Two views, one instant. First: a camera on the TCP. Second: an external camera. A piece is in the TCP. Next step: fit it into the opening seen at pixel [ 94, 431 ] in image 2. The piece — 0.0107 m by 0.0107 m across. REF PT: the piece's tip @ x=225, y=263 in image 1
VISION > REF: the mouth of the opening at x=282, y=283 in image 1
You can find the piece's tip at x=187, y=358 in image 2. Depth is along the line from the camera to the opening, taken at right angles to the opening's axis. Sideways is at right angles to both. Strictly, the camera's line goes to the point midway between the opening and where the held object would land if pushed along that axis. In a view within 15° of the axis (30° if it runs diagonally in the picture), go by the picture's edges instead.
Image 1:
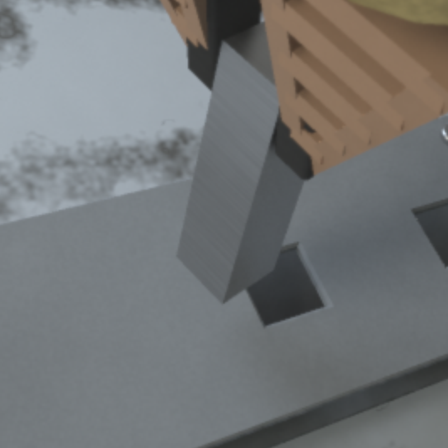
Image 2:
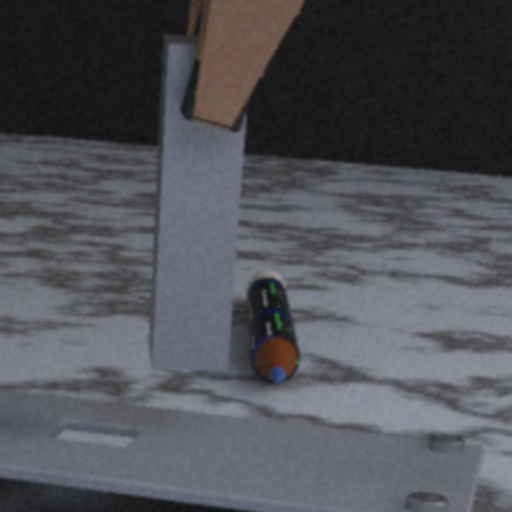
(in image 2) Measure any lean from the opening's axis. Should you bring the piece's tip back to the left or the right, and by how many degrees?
The left, 1.7°
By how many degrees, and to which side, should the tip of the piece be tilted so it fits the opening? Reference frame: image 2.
1.7° to the left
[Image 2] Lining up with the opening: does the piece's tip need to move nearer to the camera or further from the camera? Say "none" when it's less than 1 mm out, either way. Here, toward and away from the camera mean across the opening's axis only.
further
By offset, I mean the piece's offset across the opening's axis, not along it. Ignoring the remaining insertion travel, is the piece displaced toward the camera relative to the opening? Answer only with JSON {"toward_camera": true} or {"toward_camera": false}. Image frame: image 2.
{"toward_camera": true}
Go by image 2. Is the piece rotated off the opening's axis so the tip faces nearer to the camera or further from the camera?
further
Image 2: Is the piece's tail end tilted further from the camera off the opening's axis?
no
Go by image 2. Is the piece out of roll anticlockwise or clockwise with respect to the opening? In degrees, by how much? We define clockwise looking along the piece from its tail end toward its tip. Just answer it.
17.0° anticlockwise
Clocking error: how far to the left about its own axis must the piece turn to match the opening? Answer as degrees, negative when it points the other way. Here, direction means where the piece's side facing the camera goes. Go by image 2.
17.0
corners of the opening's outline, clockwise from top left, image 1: x=236, y=262, x=298, y=244, x=329, y=304, x=265, y=324
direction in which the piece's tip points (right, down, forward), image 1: [-0.19, 0.66, 0.72]
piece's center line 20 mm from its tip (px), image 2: x=195, y=220
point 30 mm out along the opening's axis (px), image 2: x=108, y=228
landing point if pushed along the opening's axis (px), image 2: x=179, y=443
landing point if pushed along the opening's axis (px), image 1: x=209, y=301
